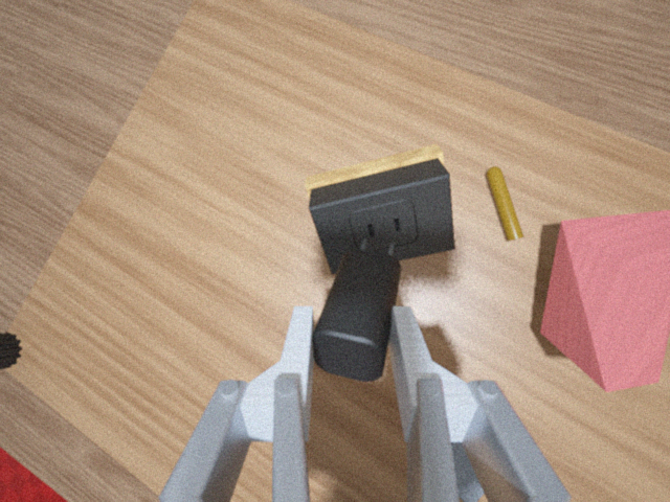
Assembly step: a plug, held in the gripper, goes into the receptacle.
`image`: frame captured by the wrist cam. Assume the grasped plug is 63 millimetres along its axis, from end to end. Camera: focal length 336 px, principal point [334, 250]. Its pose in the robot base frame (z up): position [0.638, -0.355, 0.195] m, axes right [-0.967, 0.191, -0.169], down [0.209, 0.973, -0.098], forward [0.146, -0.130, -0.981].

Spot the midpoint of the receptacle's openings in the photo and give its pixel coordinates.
[384, 227]
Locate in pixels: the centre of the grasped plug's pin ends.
[378, 245]
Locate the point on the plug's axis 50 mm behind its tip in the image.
[355, 328]
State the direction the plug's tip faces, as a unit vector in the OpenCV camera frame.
[0.27, -0.62, 0.74]
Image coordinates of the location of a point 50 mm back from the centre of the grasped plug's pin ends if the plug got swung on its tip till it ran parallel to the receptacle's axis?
[393, 324]
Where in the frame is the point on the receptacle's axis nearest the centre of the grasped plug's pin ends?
[385, 235]
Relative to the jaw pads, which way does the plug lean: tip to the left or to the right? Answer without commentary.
right
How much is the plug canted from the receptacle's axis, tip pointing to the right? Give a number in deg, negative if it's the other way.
16
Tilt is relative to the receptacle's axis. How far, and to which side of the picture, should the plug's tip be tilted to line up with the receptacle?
16° to the left
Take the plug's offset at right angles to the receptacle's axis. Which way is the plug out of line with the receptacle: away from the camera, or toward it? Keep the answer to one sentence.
It is out of line away from the camera.
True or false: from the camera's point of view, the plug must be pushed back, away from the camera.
False
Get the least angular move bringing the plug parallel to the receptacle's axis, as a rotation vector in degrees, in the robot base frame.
[1, -12, 11]
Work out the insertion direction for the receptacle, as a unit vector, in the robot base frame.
[0.00, -0.66, -0.75]
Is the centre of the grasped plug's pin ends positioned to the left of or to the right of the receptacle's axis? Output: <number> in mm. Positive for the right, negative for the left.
-4.3
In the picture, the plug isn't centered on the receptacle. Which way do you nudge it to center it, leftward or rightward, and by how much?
Rightward, 4.3 mm
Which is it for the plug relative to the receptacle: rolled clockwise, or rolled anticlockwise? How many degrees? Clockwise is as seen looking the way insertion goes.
clockwise, 15°
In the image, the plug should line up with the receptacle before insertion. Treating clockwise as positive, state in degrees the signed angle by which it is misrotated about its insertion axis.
+15°
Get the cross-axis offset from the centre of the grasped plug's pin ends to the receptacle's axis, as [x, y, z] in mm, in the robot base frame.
[-4.3, -3.7, 3.2]
